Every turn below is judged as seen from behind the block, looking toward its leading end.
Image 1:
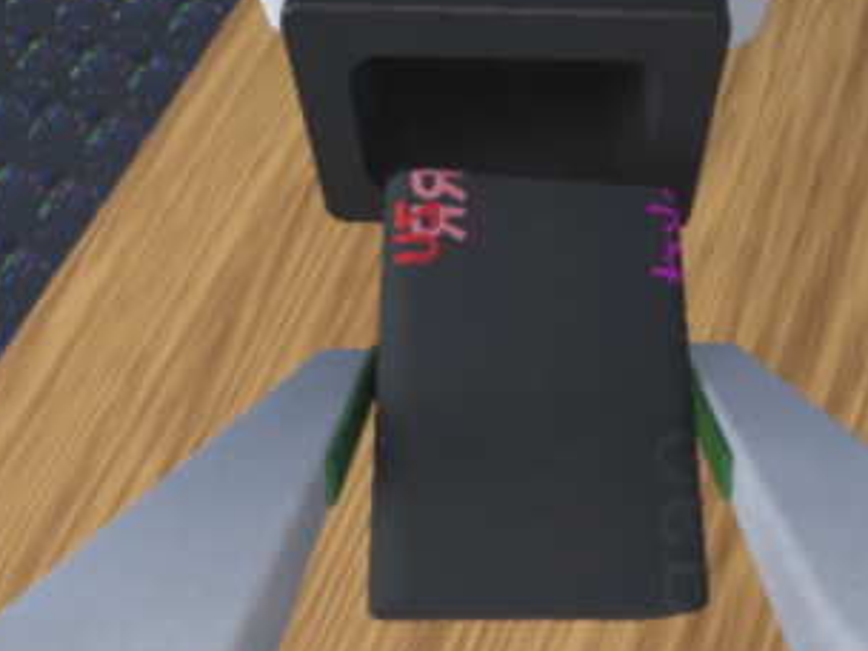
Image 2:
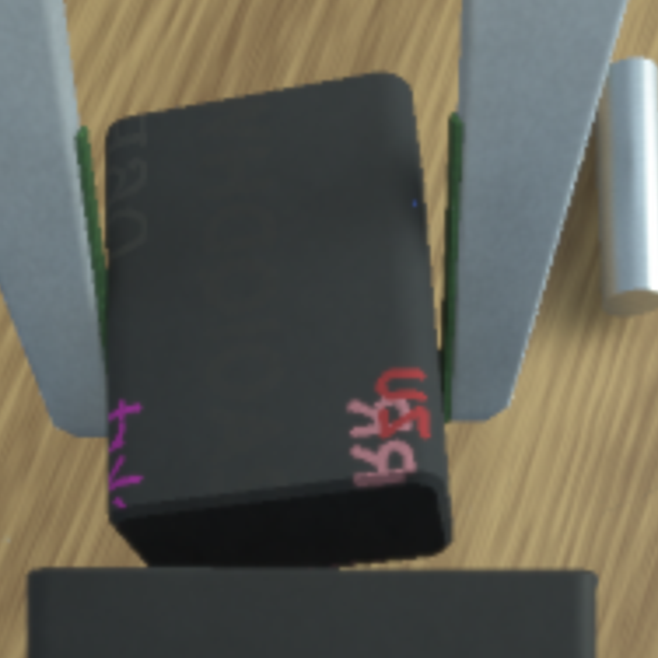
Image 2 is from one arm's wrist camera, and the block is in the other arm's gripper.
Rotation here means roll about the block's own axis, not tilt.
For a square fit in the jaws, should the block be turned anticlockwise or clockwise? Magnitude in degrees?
11° anticlockwise
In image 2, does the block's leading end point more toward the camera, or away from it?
Toward
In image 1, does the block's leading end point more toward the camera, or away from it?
Away
